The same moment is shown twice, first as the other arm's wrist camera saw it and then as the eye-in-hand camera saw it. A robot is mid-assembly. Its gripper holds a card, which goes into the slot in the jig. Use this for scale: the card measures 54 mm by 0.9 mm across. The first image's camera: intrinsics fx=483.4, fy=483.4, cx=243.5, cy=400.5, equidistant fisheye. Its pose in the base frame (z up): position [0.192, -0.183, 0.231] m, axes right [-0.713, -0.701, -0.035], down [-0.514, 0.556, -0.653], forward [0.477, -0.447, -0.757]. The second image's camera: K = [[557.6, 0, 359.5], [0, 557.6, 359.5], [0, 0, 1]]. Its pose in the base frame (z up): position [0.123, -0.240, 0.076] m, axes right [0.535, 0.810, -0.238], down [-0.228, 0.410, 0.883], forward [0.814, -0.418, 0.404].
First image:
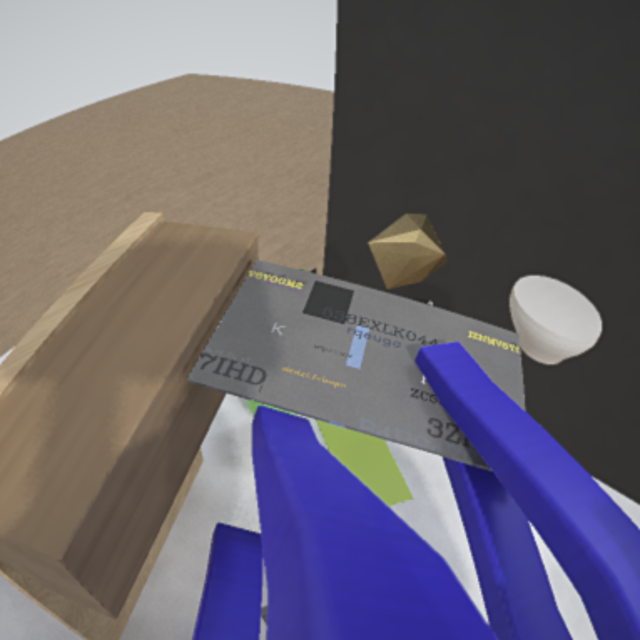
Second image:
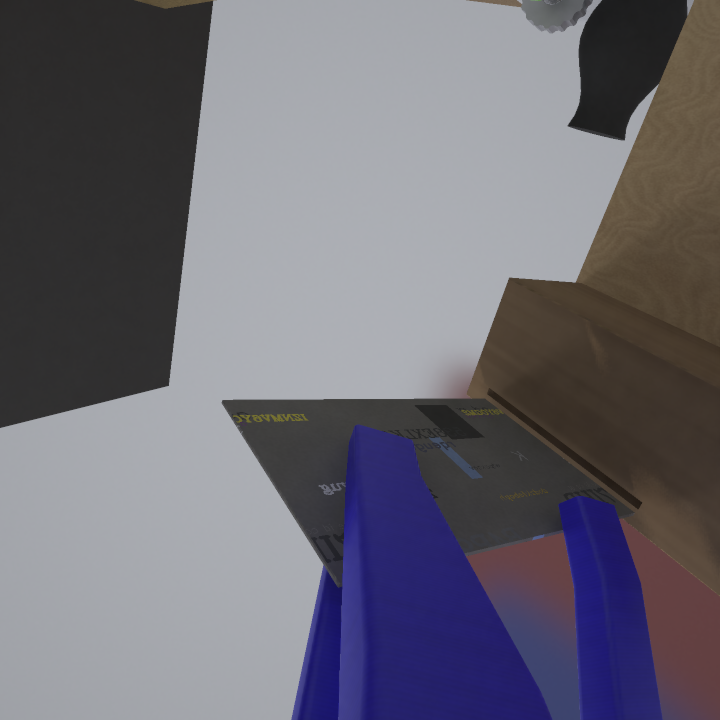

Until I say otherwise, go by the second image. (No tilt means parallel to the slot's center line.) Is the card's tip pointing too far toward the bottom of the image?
Yes
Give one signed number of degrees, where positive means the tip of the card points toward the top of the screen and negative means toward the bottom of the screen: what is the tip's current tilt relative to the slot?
-3.2
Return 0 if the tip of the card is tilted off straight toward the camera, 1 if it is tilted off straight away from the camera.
1
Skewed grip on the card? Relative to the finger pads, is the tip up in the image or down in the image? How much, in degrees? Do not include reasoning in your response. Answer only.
0.0 degrees
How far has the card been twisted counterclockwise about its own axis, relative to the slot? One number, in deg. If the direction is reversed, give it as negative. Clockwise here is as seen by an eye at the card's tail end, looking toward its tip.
0.5
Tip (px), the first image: (226, 312)
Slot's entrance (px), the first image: (219, 311)
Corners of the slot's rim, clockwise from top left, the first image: (250, 258), (251, 264), (179, 382), (178, 376)
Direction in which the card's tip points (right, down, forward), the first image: [-0.94, -0.28, 0.18]
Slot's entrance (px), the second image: (554, 441)
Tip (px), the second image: (550, 449)
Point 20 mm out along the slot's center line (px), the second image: (505, 449)
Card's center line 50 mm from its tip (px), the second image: (414, 462)
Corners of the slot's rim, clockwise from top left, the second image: (489, 387), (641, 502), (637, 509), (487, 394)
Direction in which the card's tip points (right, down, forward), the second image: [0.81, 0.04, 0.59]
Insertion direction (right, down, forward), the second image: [0.83, -0.03, 0.56]
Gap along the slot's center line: 2.6 mm
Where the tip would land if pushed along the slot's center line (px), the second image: (555, 448)
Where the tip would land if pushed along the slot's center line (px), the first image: (217, 310)
